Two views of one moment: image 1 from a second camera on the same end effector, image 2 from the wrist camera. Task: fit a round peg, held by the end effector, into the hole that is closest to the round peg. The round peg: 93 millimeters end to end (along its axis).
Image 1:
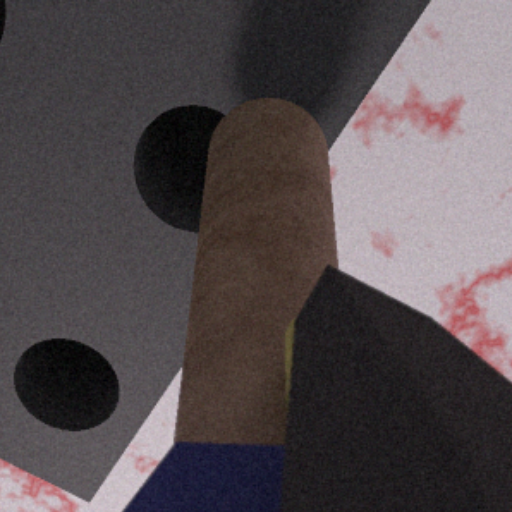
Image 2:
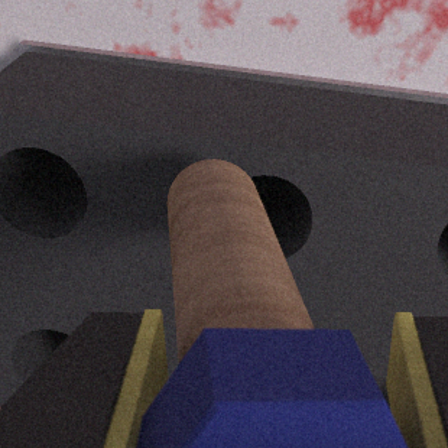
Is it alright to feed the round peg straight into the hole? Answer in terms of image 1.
No. Swing the round peg's back end 10.3 degrees toward the top of the picture, pivoting on its tip. Shift the round peg 12.6 mm left and 5.3 mm toward the bottom of the picture. Then guide it straight in.
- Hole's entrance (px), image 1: [195, 171]
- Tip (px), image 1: [268, 159]
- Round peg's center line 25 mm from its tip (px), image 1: [267, 243]
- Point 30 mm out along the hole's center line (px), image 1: [179, 232]
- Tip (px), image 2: [213, 205]
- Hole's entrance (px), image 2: [265, 220]
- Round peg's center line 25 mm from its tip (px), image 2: [224, 251]
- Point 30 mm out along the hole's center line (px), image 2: [262, 286]
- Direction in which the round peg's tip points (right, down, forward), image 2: [-0.15, -0.52, 0.84]
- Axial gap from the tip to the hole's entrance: 12.1 mm
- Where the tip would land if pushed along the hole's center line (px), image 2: [217, 182]
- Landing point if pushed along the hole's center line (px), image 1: [268, 139]
